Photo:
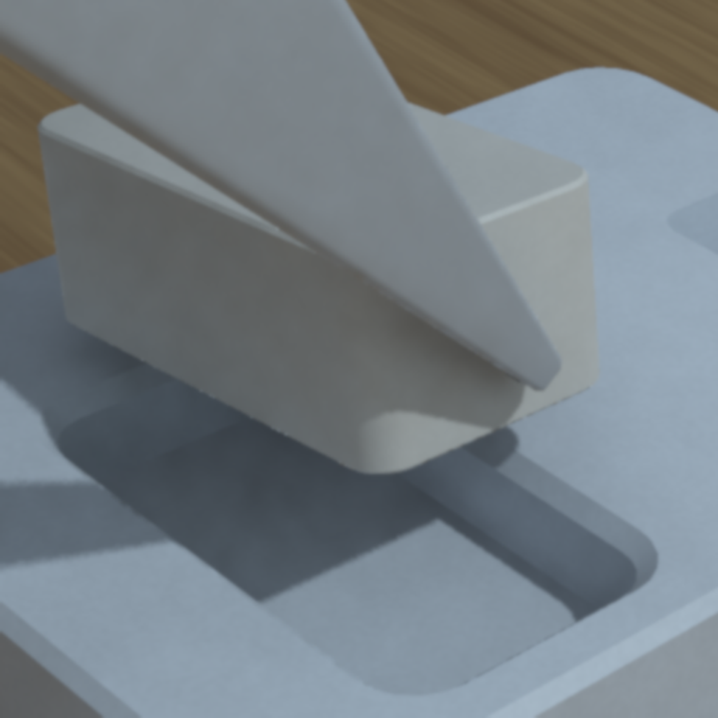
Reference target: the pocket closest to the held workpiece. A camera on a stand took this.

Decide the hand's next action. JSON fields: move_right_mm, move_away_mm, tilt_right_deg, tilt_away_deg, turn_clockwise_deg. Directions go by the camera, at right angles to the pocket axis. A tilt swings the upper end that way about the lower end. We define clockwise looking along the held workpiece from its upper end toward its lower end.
{"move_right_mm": 1.6, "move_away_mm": -15.8, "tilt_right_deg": 5, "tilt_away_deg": -7, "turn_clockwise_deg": -1}

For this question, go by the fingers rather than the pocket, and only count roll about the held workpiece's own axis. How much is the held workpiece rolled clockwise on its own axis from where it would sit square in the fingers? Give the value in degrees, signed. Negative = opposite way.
1.4

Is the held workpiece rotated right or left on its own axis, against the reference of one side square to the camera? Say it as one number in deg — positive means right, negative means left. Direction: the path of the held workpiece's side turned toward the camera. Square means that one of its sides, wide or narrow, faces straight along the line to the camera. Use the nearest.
34.1

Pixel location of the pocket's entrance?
(341, 488)

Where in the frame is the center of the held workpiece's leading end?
(325, 346)

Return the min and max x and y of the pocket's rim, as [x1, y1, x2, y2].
[35, 318, 661, 697]

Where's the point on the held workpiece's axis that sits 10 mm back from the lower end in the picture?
(316, 259)

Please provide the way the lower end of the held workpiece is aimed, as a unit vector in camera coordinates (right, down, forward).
[0.02, 0.91, 0.40]

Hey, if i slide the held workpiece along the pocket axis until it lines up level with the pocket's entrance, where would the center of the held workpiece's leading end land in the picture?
(325, 404)

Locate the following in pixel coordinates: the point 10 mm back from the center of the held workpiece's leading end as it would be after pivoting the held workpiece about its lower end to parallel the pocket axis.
(325, 264)
